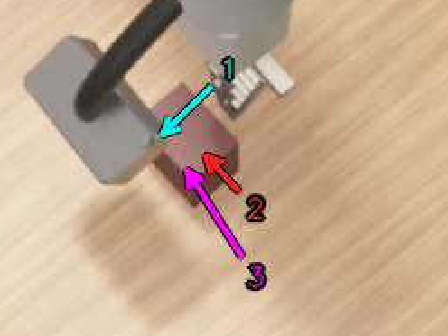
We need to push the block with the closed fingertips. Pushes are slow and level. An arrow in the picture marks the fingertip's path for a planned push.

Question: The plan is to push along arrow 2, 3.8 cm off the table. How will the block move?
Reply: It slides along with almost no turn.
